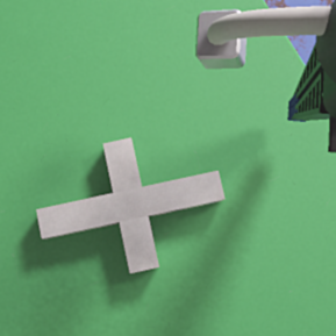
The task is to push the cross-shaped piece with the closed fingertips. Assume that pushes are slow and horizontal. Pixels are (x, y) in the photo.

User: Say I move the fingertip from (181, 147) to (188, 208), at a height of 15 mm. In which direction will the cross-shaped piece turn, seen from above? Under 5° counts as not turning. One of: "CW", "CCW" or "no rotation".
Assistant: CW
